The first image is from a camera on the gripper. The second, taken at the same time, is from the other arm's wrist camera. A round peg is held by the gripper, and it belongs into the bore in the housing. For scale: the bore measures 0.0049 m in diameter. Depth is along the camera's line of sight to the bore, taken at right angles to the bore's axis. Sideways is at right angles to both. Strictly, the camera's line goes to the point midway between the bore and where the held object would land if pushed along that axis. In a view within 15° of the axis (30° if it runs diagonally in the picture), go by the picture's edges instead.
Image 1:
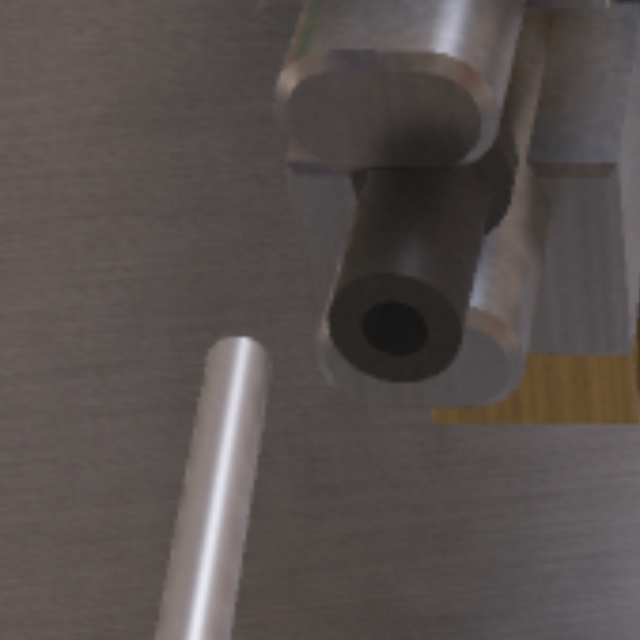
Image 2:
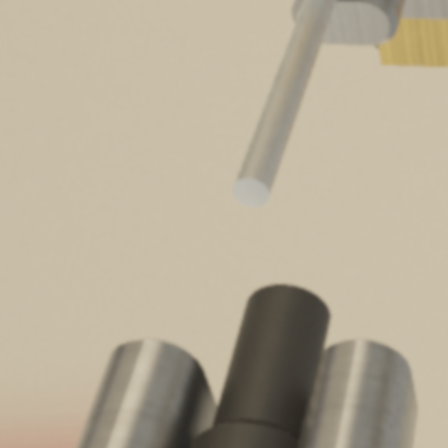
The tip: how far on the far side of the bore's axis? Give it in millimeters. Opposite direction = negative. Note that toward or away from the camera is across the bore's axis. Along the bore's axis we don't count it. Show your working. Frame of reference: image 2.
Image 2: tip at (250, 192), bore at (288, 312)
Image 1: tip at (239, 362), bore at (395, 328)
Let g be the gap along the axis, d the offset away from image 2's camera, and s the offset to the right in image 2
s ≈ -7.7 mm
In image 2 it looks 12.7 mm out along the axis: 0.77 g - 0.64 d - 0.02 s = 12.7
In image 1 it looks -9.6 mm across the axis (right is positive): 0.78 d + 0.63 s = -9.6
Solving: g = 11.2 mm, d = -6.1 mm
=> -6.1
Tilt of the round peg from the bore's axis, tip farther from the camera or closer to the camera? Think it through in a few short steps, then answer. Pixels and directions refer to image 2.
Tip at (250, 192)
30 mm back along its center line: (300, 56)
If it were straight, that would be at (296, 40)
The difference has a component of 14.0 px farther from the camera
At about 5.78 px/mm, that's 14.0 / 5.78 = 2.4 mm
Its tail end leans asin(2.4 / 30) = 5° that way, so its tip points closer to the camera
=> Closer
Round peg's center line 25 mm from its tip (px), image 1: (199, 601)
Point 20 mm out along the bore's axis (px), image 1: (352, 499)
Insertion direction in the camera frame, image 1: [-0.01, -0.66, 0.75]
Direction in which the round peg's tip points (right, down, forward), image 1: [-0.10, -0.66, 0.75]
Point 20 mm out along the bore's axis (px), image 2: (317, 194)
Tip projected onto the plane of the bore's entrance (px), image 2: (230, 262)
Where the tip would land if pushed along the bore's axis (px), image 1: (269, 271)
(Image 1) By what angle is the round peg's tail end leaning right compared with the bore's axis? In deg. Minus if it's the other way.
5
